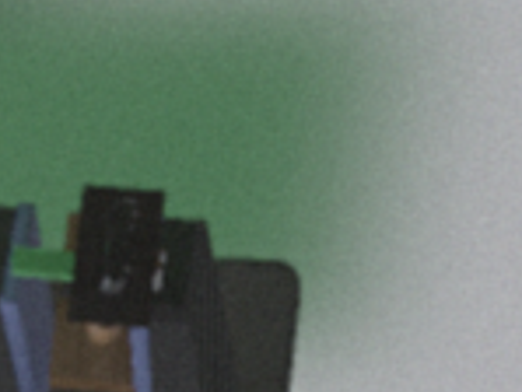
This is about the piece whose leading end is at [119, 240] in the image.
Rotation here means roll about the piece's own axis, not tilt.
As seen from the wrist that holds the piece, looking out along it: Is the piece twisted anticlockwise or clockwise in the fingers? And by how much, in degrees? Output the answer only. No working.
0°
